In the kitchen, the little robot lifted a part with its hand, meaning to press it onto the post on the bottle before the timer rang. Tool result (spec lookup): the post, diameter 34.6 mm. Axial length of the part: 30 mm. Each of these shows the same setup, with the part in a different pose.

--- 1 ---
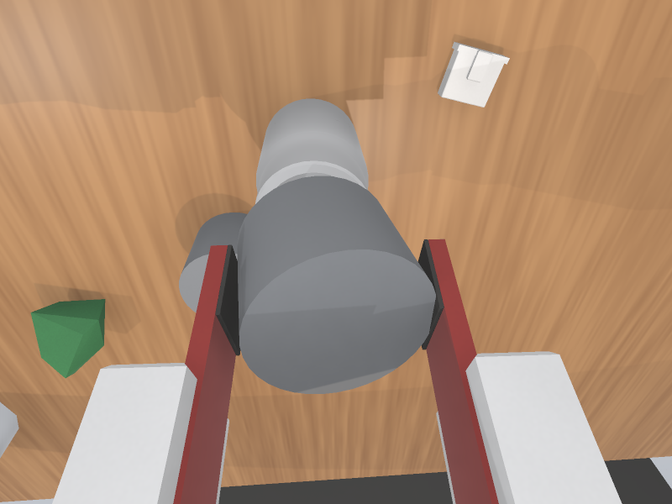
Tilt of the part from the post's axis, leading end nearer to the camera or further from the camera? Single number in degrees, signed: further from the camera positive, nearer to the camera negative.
0.7
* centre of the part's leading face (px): (315, 245)

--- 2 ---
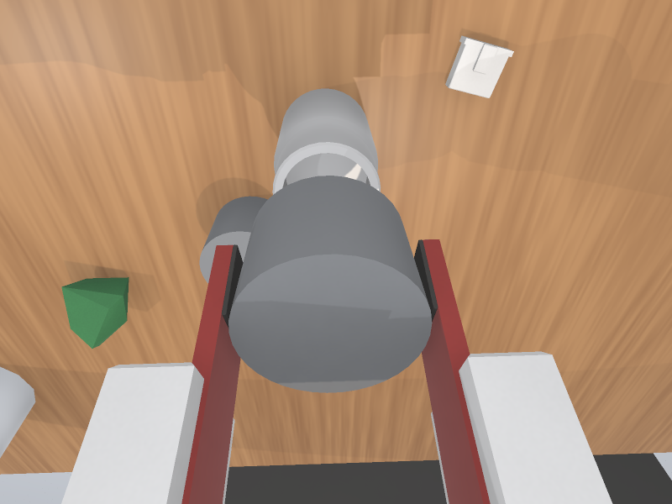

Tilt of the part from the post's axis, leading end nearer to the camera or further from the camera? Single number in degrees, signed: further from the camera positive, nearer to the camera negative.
0.0
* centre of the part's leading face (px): (328, 244)
